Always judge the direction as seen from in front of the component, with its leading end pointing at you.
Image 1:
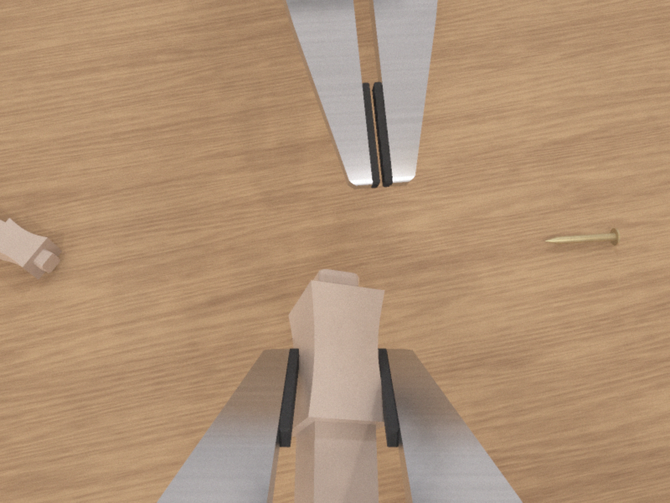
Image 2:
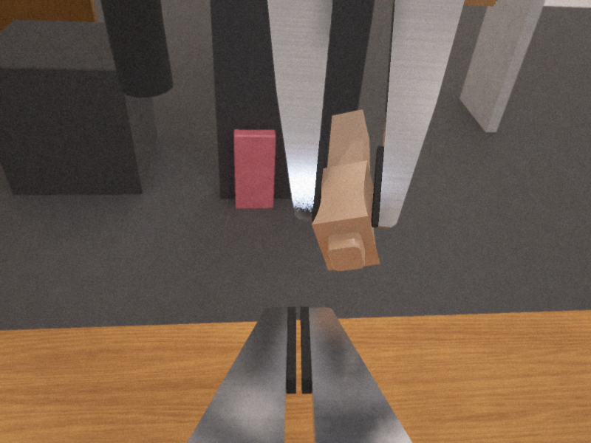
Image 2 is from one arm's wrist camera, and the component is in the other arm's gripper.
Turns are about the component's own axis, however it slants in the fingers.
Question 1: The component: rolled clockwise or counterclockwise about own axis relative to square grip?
counterclockwise
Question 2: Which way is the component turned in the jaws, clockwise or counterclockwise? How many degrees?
counterclockwise, 18°
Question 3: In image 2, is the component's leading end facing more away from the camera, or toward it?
toward
